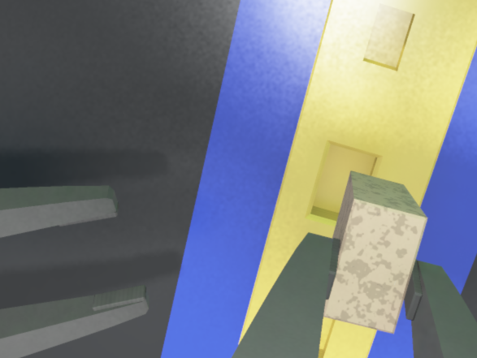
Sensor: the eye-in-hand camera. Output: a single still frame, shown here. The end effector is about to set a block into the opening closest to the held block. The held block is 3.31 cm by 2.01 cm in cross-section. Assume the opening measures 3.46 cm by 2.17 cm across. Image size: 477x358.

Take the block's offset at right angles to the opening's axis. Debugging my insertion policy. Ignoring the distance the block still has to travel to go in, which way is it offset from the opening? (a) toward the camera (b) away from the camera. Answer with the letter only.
a
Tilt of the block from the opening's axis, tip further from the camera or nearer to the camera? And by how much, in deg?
further, 10.4 degrees
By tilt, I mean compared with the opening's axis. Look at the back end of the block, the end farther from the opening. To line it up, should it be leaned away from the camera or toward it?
Away
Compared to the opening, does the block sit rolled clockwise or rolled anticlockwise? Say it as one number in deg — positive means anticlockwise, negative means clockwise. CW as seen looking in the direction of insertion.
1.1
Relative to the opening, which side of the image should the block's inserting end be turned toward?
Right
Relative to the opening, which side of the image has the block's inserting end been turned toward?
Left
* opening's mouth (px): (343, 187)
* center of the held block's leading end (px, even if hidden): (365, 220)
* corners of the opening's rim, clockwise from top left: (330, 145), (377, 159), (355, 228), (309, 215)
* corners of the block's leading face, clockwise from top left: (351, 172), (401, 185), (378, 266), (329, 254)
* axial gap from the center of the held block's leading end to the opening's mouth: 47.7 mm
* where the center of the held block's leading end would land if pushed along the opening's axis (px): (366, 179)
